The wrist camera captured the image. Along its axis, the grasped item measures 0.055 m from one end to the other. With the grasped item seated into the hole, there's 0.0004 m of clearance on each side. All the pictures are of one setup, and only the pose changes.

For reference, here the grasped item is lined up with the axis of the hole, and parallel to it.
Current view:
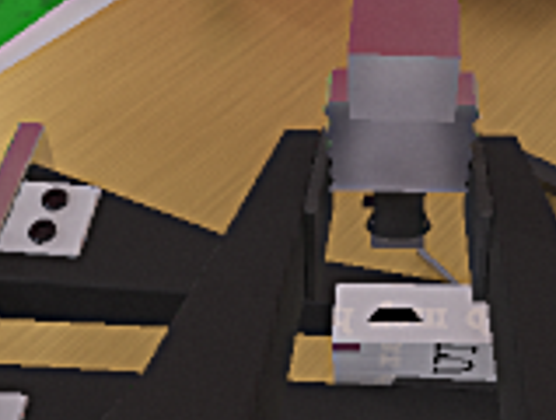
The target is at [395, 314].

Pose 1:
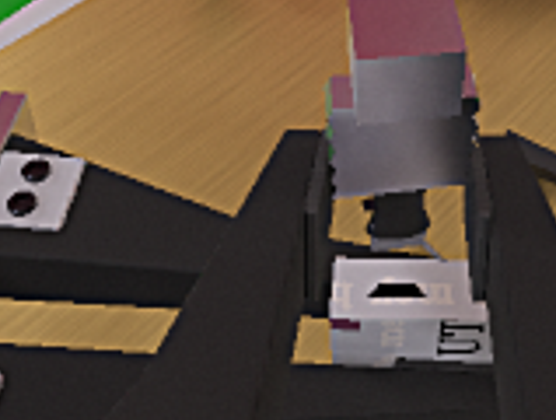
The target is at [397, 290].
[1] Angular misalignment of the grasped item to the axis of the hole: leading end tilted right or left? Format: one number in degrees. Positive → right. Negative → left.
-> 0
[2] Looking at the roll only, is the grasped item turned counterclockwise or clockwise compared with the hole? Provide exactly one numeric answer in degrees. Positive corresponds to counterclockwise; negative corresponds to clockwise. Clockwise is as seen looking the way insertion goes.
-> 9

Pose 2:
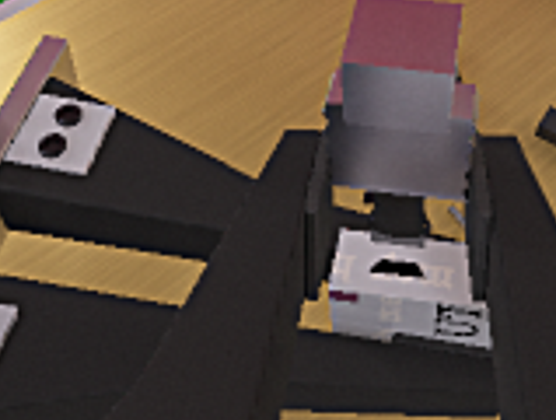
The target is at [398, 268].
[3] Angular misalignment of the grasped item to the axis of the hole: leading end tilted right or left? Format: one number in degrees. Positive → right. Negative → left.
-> 0
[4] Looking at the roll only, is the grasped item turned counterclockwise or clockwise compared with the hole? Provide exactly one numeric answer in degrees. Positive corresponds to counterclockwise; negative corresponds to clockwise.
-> 0

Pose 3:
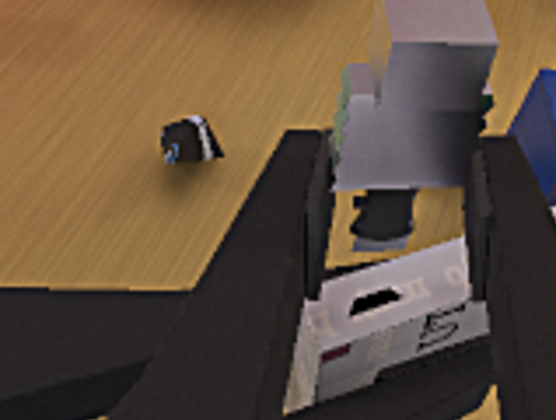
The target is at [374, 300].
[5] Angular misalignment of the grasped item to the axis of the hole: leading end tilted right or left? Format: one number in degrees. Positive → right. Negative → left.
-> -1
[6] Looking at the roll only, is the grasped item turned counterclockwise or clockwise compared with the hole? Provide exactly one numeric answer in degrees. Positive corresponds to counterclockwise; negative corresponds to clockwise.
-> -15

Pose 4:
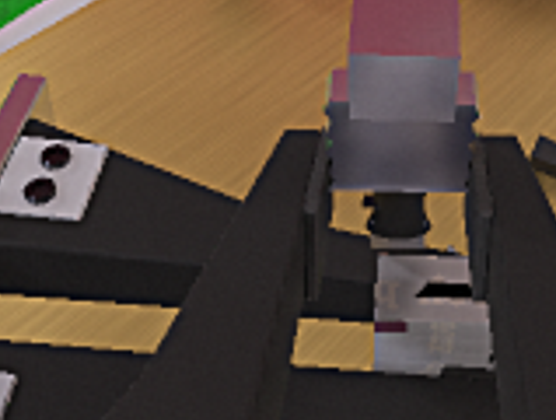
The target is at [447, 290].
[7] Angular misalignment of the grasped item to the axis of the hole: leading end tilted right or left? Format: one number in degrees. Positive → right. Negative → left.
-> 0
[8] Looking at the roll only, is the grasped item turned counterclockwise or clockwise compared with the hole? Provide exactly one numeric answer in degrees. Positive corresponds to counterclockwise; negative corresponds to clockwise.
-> 1

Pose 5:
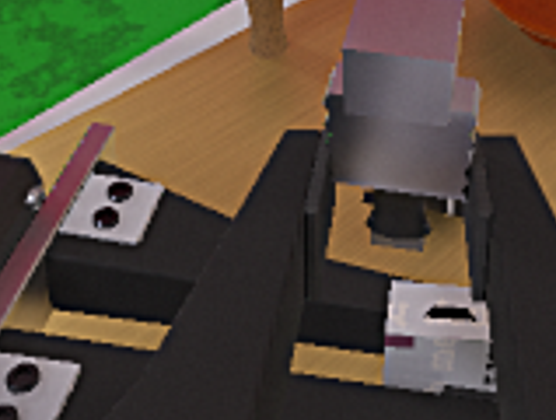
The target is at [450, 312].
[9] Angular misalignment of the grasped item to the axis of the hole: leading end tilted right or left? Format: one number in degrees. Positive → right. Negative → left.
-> 0
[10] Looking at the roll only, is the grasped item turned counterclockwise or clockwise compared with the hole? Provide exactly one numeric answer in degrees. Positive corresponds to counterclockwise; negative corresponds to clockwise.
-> -4

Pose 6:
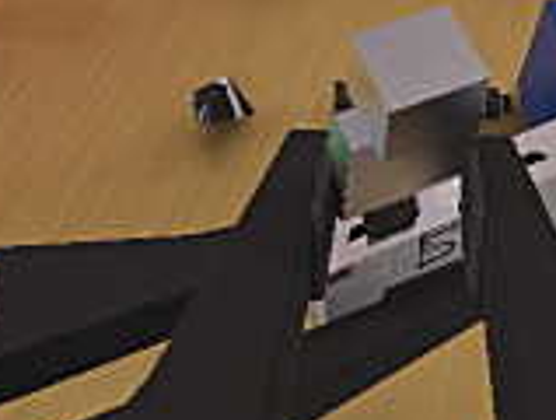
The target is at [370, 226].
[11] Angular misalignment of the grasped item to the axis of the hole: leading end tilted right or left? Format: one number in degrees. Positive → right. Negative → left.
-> -4
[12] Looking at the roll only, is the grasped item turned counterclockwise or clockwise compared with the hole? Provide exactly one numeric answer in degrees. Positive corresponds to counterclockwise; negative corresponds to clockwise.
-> -1

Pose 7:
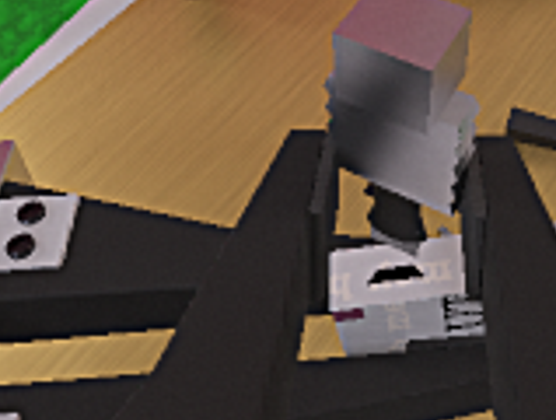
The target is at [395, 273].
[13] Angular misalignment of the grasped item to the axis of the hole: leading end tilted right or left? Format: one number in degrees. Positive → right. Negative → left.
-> -7
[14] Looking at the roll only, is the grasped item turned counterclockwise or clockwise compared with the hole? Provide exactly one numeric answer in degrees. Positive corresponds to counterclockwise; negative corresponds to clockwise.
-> -31
